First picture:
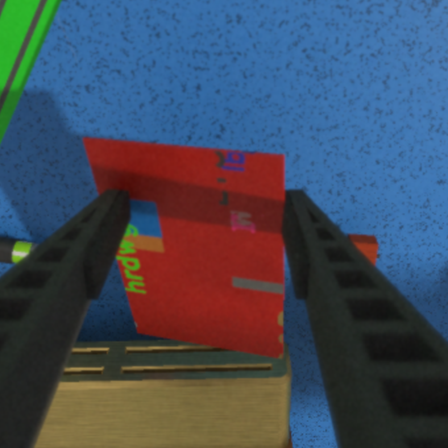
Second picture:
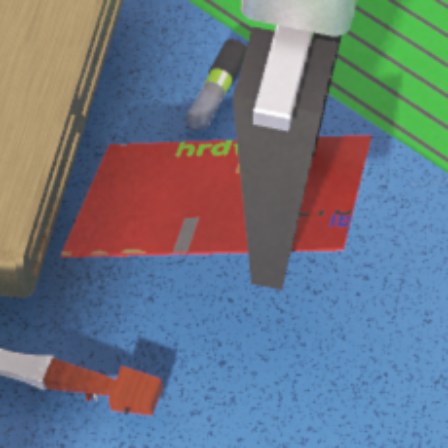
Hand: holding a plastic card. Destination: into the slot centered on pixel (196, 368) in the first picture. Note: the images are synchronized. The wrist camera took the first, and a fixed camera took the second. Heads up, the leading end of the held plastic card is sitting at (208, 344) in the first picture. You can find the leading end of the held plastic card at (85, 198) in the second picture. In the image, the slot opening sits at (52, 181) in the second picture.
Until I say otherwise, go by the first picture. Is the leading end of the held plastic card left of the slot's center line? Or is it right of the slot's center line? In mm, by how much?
5 mm right
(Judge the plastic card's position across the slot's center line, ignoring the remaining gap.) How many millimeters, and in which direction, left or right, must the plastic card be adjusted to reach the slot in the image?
5 mm, left
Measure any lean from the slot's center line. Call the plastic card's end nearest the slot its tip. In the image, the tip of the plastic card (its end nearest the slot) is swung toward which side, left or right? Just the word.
right
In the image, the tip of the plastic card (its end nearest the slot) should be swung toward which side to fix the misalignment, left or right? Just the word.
left
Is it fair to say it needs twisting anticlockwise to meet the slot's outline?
Yes
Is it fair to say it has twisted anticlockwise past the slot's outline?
No
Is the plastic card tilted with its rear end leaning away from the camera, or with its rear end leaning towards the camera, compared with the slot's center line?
Towards
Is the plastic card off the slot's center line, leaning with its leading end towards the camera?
No
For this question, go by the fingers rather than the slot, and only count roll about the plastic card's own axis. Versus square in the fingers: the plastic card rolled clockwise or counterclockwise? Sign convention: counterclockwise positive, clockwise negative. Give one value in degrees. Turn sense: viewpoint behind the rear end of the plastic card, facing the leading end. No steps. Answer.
-14
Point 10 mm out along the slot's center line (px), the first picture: (194, 349)
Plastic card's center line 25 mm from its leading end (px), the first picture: (201, 300)
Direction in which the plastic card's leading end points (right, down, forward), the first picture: [0.06, 0.79, 0.61]
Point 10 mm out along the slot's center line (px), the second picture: (83, 185)
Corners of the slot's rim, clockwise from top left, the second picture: (72, 113), (73, 116), (30, 254), (29, 251)
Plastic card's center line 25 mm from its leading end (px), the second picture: (163, 196)
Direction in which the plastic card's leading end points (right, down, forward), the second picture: [-0.98, 0.03, 0.20]
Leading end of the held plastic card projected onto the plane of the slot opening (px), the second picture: (48, 194)
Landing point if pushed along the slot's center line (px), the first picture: (209, 368)
